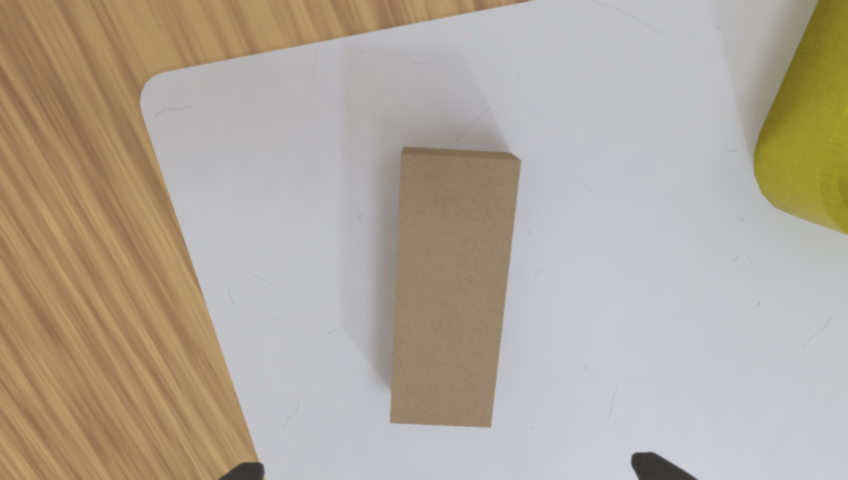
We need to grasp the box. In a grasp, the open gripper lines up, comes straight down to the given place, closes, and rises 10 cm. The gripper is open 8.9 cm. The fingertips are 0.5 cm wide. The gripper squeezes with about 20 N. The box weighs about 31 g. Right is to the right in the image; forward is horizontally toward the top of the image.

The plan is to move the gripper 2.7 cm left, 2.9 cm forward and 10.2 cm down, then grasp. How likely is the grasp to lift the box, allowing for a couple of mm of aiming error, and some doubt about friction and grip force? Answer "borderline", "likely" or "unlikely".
unlikely

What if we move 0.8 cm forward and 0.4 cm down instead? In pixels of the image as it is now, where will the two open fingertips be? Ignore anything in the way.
(266, 431) and (628, 421)

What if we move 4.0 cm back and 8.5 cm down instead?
(333, 399) and (540, 394)

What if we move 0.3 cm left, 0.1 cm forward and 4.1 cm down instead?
(294, 373) and (572, 365)

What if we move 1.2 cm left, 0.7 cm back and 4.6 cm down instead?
(272, 386) and (538, 379)

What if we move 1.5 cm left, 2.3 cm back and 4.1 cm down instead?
(262, 436) and (528, 429)
